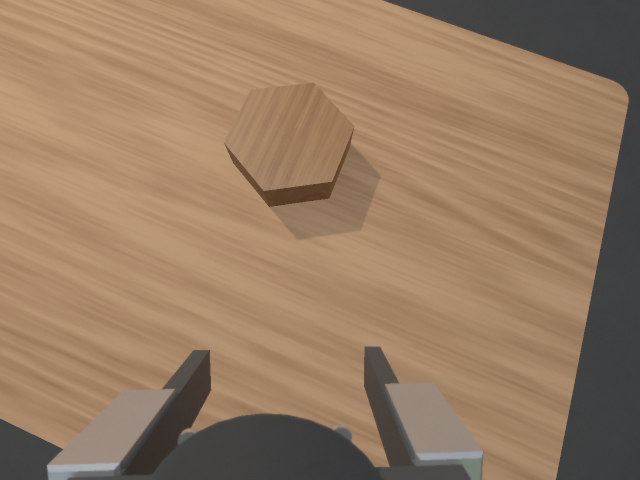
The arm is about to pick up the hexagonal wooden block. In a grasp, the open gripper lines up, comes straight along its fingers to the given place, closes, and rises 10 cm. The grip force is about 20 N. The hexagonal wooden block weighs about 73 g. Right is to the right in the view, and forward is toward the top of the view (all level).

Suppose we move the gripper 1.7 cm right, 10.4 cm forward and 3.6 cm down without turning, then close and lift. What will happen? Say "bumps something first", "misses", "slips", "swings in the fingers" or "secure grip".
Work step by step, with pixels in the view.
Open fingertips: [267, 190] and [375, 190]
Their height above the table: 1.1 cm
Way in: a finger hits the hexagonal wooden block at [260, 186].
Answer: bumps something first

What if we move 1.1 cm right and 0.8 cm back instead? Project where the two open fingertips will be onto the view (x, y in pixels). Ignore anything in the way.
[233, 387] and [387, 383]

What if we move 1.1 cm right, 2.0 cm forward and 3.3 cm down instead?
[249, 325] and [372, 322]
